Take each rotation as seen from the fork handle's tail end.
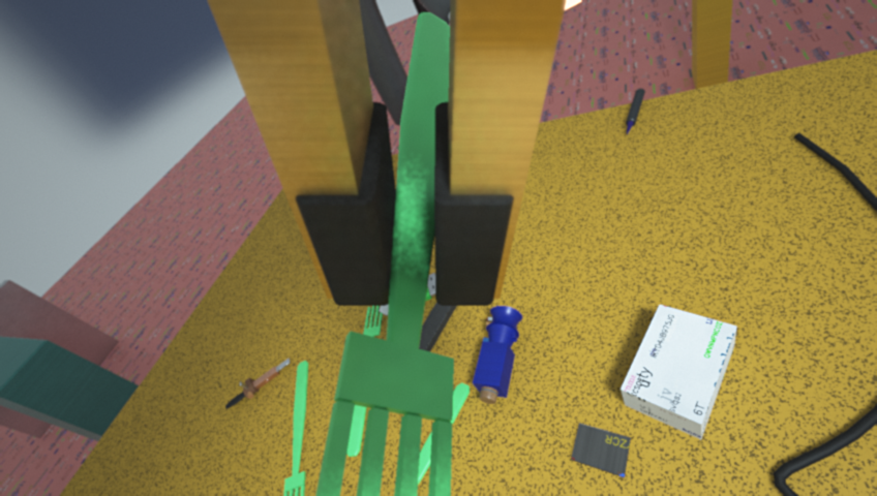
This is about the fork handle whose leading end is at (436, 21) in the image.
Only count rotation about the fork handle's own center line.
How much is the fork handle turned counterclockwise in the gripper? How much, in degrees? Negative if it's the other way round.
-30
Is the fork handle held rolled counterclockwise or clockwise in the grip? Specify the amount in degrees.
30° clockwise
